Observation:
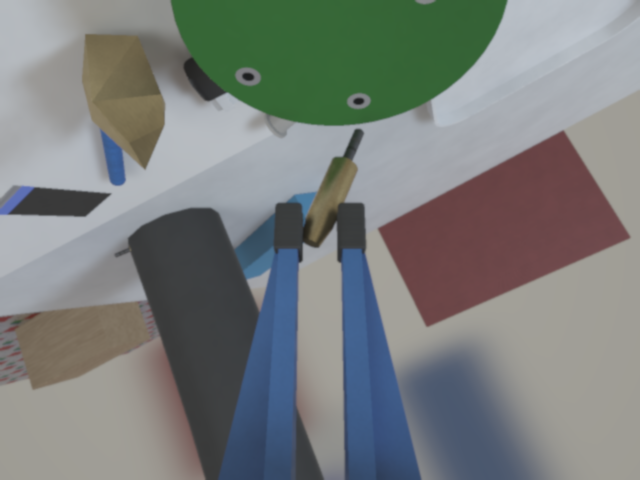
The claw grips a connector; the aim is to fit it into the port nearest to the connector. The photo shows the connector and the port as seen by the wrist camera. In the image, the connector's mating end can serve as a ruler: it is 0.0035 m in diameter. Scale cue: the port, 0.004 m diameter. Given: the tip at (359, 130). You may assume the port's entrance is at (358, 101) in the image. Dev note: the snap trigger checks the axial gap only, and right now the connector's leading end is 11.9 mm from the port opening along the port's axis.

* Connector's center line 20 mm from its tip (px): (337, 180)
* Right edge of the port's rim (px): (364, 100)
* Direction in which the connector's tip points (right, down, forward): [0.37, -0.86, 0.34]
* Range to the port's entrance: 15.6 cm
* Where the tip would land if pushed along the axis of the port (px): (358, 101)
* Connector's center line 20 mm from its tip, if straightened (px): (361, 184)
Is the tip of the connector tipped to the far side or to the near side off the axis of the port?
Far side
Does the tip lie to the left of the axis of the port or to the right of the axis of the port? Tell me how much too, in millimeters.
0.1 mm left
